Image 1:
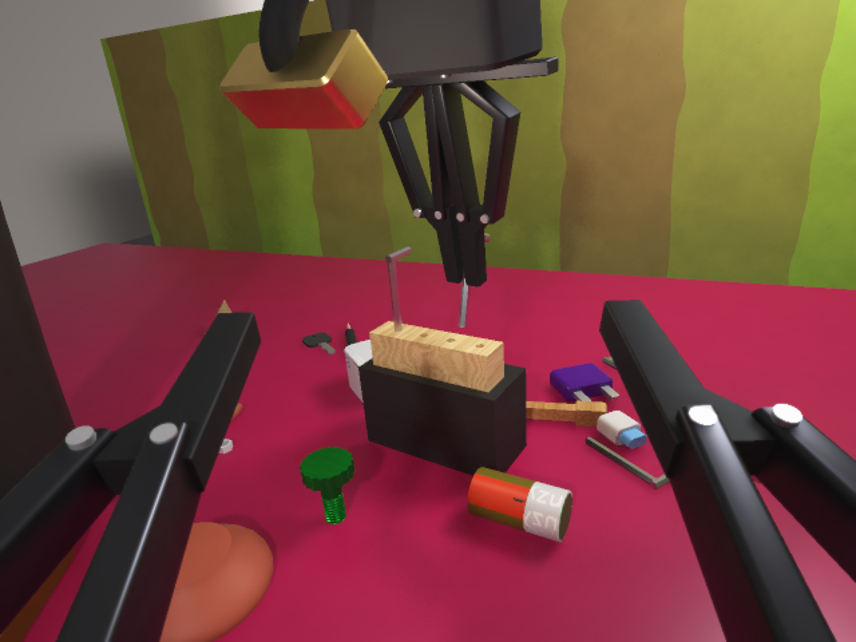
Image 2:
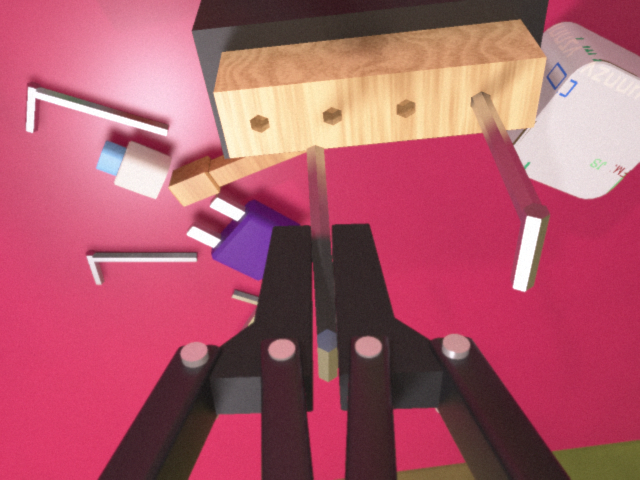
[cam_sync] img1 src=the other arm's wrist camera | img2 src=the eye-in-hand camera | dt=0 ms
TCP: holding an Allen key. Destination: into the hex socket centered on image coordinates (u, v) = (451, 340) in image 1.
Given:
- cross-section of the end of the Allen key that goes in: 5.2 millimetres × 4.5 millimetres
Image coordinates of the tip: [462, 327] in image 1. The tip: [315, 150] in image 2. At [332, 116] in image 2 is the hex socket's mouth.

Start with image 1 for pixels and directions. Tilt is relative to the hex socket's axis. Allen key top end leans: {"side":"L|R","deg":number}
{"side":"R","deg":9}
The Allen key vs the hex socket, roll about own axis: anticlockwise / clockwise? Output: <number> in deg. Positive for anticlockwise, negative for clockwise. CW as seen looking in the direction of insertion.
-4
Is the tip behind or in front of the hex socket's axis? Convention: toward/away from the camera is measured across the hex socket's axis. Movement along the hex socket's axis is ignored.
behind
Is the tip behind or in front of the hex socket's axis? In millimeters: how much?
behind, 1.5 mm
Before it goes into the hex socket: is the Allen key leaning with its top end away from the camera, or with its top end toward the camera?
away
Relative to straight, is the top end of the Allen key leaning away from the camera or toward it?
It leans 14 degrees away from the camera.
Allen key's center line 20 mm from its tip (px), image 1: [465, 294]
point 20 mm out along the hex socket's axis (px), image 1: [449, 309]
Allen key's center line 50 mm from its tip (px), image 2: [326, 327]
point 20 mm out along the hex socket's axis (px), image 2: [336, 160]
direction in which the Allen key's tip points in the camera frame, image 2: [-0.05, -0.86, 0.50]
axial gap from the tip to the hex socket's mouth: 7.5 mm
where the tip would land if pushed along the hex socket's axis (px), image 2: [314, 134]
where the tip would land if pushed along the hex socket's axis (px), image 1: [463, 338]
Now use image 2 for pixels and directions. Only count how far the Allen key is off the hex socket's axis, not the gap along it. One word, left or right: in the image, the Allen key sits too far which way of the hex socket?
left
